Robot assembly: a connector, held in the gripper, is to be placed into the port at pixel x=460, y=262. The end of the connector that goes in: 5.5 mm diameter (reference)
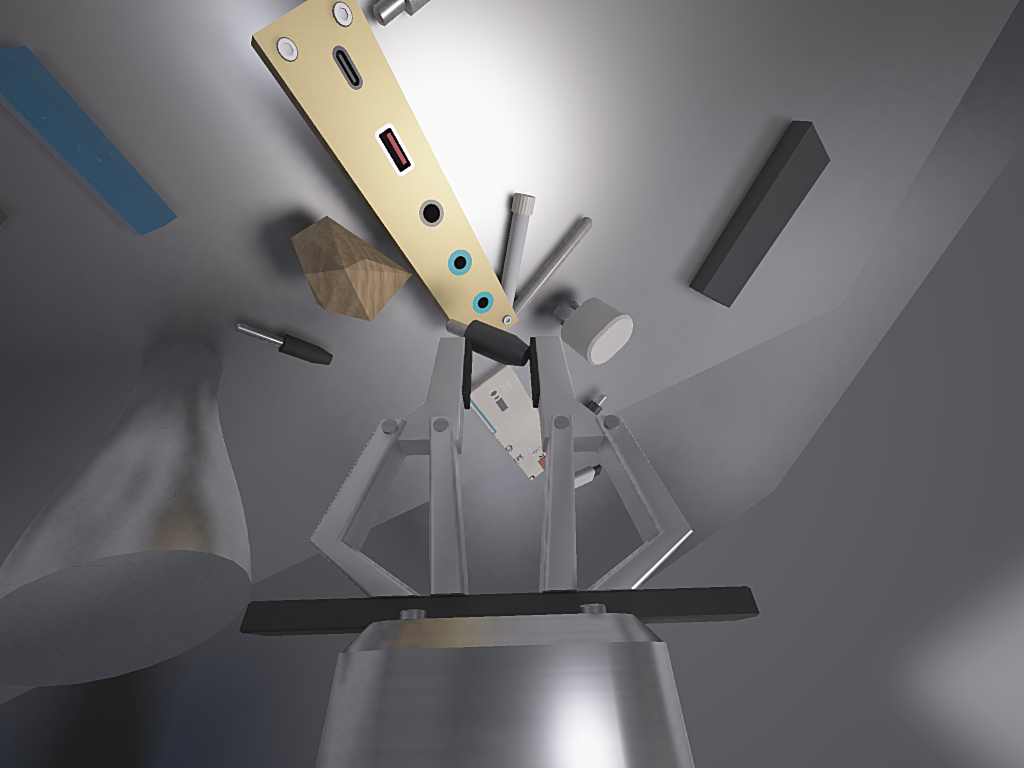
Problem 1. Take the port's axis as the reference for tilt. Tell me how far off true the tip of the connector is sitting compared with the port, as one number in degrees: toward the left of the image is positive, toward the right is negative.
31°
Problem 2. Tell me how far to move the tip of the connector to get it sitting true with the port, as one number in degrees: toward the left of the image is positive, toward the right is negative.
-31°
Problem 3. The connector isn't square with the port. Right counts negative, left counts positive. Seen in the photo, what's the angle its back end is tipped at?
-31°
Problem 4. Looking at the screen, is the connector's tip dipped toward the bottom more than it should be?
No
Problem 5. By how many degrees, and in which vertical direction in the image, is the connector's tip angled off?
6° up
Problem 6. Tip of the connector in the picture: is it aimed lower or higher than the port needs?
higher
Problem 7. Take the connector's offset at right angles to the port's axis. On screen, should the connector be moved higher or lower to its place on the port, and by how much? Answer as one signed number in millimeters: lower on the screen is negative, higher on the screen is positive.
+14.8 mm
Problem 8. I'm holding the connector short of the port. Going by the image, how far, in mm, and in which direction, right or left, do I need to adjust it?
15.9 mm, right
